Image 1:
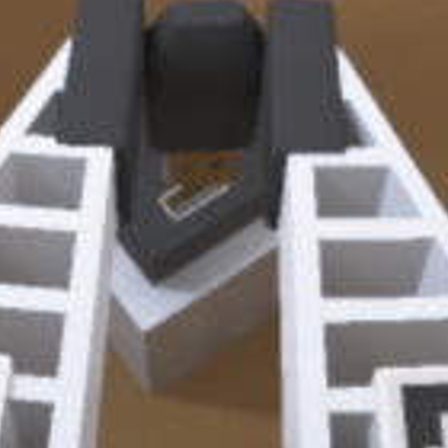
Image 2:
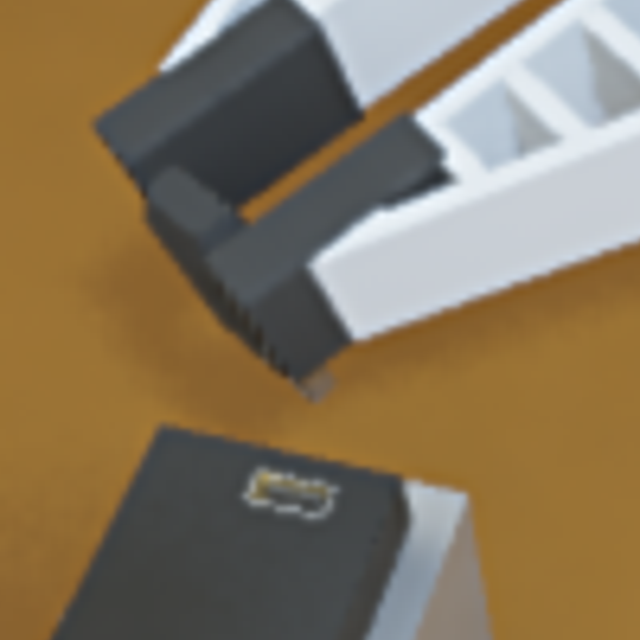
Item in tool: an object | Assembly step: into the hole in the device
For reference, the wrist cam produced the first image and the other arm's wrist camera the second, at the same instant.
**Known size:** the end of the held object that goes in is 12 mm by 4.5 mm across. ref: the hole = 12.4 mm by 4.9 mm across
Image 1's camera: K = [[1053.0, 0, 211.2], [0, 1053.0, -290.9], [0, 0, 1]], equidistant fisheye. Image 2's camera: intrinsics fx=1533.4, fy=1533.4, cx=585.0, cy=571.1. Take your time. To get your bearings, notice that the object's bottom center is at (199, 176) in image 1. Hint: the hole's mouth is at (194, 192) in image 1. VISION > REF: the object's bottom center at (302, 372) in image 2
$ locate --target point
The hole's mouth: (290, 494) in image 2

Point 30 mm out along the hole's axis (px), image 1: (196, 120)
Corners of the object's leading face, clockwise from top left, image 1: (164, 168), (232, 163), (235, 183), (166, 188)
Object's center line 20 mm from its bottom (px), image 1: (202, 102)
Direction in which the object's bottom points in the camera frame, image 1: [-0.03, 0.89, 0.46]
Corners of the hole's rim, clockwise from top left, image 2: (259, 473), (333, 489), (322, 515), (248, 498)
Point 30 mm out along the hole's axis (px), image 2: (249, 375)
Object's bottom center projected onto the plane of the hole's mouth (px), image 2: (330, 465)
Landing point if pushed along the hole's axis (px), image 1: (197, 228)
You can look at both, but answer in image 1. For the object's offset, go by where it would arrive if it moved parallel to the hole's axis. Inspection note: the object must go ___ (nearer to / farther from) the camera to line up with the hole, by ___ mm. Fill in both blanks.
Farther from, 8 mm
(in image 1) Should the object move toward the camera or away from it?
away
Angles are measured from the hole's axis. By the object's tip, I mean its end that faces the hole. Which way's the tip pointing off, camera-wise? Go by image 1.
Toward the camera.
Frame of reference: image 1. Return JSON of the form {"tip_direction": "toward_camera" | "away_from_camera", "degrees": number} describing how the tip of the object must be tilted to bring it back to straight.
{"tip_direction": "away_from_camera", "degrees": 11}
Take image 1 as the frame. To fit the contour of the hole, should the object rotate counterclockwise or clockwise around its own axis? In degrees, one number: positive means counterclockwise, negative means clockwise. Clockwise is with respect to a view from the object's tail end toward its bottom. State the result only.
30
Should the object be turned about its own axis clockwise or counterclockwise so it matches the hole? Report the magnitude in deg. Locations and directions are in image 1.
30° counterclockwise
